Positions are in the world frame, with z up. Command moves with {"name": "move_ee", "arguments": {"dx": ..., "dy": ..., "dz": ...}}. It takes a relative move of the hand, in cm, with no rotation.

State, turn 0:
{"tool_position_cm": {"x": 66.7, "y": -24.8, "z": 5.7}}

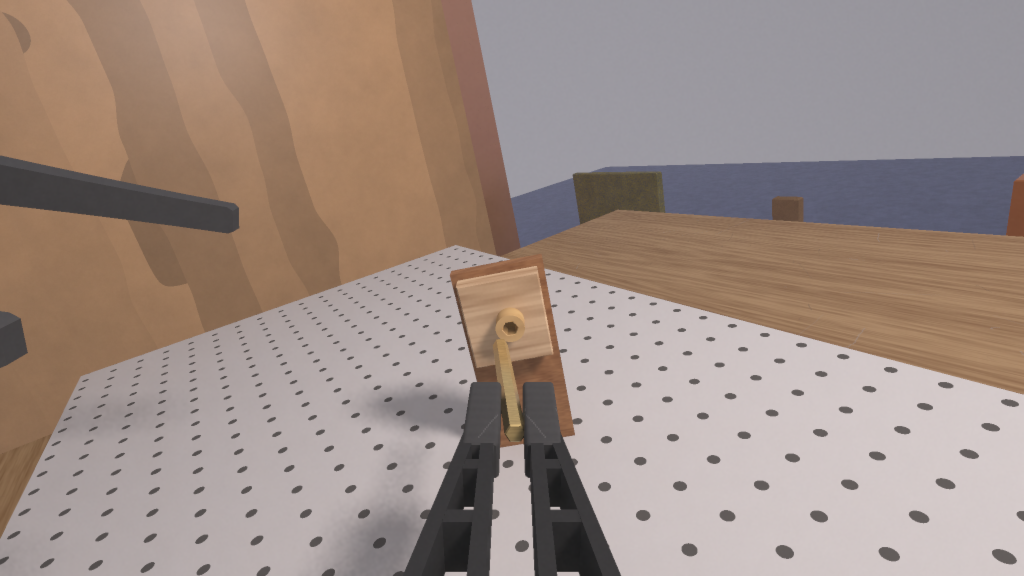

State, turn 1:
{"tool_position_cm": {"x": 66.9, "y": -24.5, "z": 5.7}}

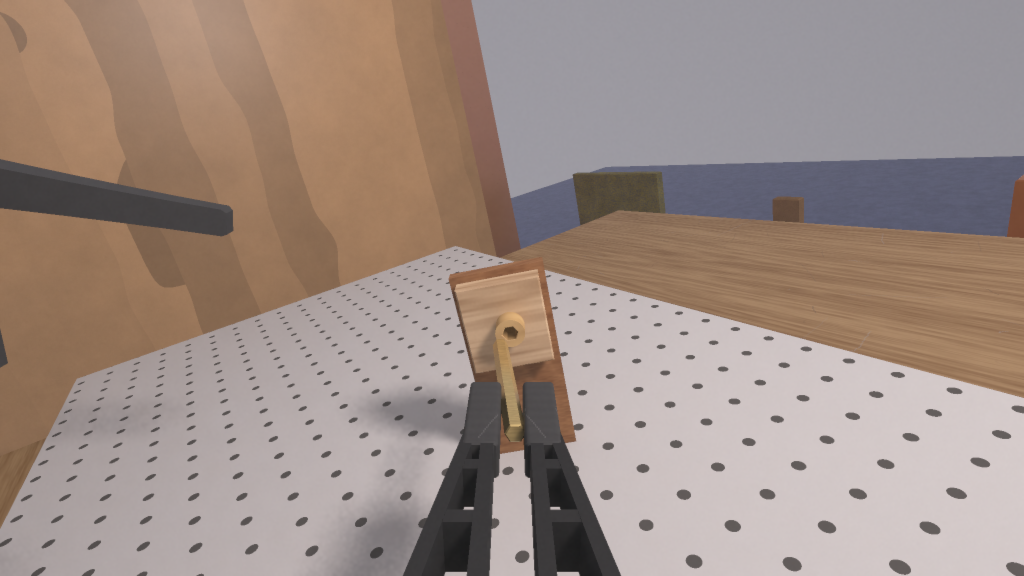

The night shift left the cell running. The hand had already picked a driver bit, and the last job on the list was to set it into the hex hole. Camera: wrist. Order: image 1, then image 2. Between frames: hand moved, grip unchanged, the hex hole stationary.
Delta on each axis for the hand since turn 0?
{"x": 0.2, "y": 0.3, "z": 0.0}
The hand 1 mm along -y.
{"name": "move_ee", "arguments": {"dx": 0.0, "dy": -0.1, "dz": 0.0}}
